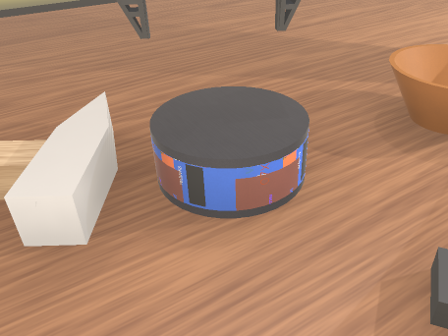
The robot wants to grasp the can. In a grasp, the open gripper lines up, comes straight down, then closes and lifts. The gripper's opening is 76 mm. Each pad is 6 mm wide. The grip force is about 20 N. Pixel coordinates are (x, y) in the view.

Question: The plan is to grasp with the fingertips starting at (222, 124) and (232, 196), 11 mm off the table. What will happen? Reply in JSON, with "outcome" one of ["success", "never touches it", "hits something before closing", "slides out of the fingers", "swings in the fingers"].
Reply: {"outcome": "hits something before closing"}
